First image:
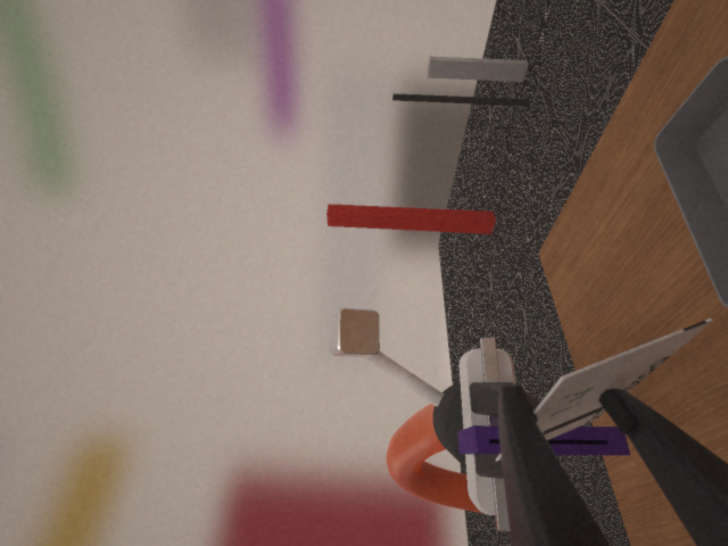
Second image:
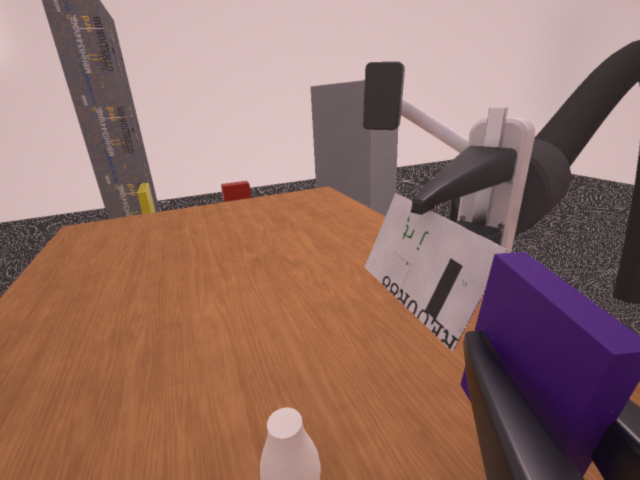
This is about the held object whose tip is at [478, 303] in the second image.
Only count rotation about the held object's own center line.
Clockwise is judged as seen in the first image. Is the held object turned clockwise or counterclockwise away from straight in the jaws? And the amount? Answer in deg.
counterclockwise, 20°

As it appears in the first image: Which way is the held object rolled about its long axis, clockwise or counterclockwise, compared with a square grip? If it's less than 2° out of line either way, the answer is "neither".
counterclockwise

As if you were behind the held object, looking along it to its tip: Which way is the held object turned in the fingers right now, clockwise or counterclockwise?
counterclockwise

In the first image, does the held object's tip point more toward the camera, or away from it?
away
